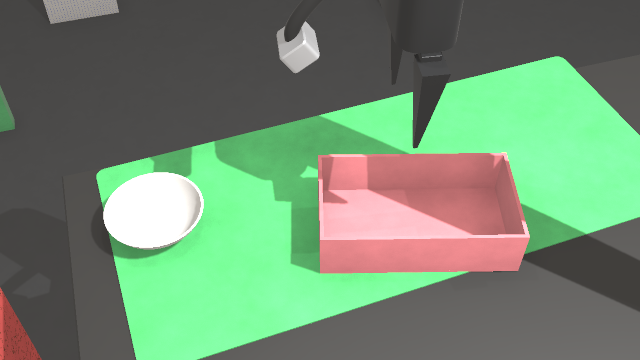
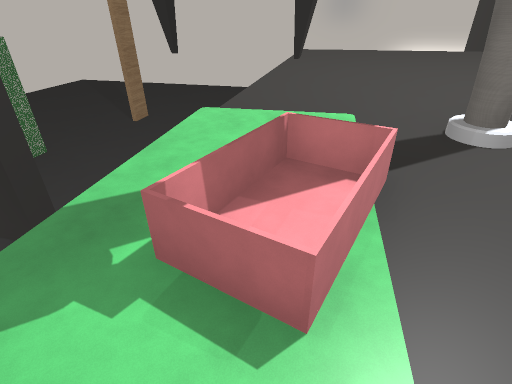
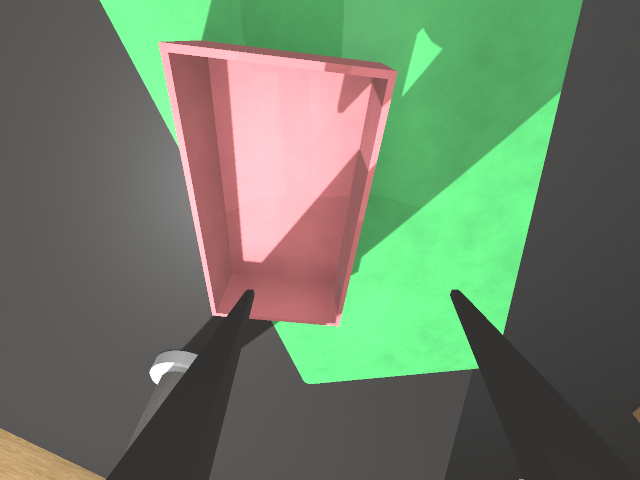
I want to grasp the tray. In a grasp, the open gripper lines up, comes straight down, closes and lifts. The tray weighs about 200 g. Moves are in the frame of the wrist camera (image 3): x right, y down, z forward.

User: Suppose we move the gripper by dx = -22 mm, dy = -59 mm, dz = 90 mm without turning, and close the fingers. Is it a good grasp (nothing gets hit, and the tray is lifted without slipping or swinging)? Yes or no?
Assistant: Yes

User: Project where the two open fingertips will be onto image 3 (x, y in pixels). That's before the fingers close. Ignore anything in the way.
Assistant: [253, 199] and [371, 198]

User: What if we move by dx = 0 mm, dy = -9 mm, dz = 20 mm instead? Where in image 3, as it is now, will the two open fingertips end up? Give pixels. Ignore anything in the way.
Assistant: [262, 270] and [433, 270]

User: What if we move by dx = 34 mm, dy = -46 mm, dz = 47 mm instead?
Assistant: [321, 210] and [468, 209]

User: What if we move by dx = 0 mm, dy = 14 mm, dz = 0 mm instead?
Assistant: [254, 319] and [450, 320]
